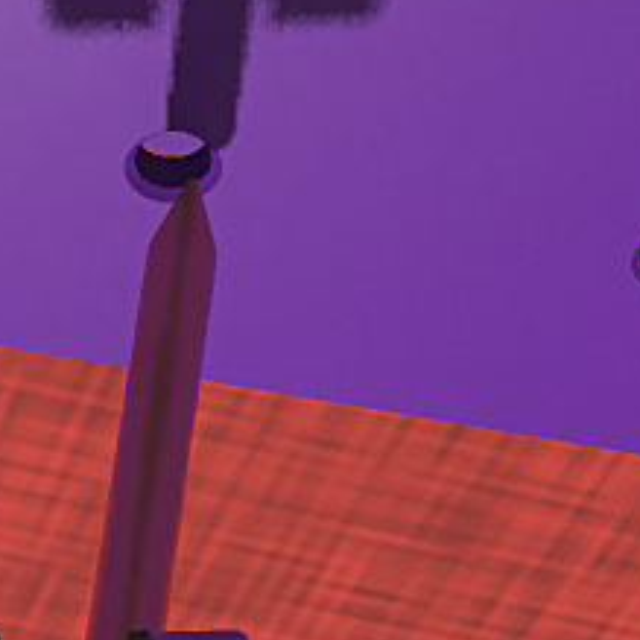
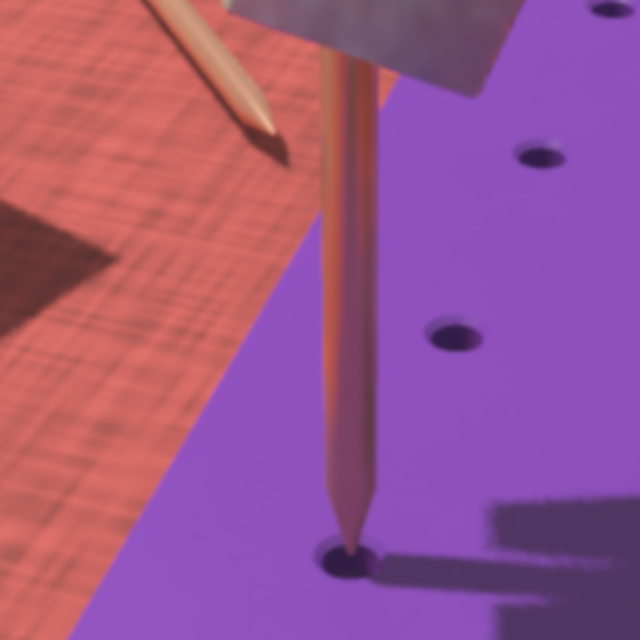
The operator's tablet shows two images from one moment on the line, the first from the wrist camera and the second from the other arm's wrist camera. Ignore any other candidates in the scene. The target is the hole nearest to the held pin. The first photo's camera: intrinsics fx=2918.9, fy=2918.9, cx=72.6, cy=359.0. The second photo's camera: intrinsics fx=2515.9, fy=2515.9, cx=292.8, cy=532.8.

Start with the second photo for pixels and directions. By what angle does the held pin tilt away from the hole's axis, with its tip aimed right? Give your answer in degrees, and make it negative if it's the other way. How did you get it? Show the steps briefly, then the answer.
Tip at (351, 552)
30 mm back along its center line: (349, 114)
If it were straight, that would be at (345, 142)
The difference has a component of 4.7 px right
At about 17.47 px/mm, that's 4.7 / 17.47 = 0.3 mm
Its back end leans asin(0.3 / 30) = 1° that way, so its tip points left
Answer: -1
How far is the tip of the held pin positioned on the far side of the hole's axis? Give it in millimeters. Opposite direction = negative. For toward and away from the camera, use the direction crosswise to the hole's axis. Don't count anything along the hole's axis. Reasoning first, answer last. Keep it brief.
The second photo: tip at (351, 552), hole at (350, 555)
The first photo: tip at (193, 181), hole at (173, 167)
Let g be the gap along the axis, d the offset away from the second photo's camera, and s the offset to the right in the second photo
s ≈ 0.0 mm
In the second photo it looks 0.2 mm out along the axis: 0.77 g + 0.63 d = 0.2
In the first photo it looks 1.0 mm across the axis (right is positive): -1.0 d - 0.04 s = 1.0
Solving: g = 1.1 mm, d = -1.0 mm
Answer: -1.0
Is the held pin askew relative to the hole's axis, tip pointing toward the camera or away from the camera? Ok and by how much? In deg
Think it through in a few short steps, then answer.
If it were straight, the held pin would be seen about 51° from end-on
It's seen about 57° from end-on
Its back end leans 57 - 51 = 6° away from the camera, so its tip points toward the camera
Answer: 6° toward
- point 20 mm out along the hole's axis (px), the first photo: (177, 473)
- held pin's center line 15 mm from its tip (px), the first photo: (159, 405)
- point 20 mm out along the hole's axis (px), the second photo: (346, 296)
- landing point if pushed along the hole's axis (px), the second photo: (351, 565)
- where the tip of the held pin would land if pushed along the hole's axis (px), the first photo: (193, 166)
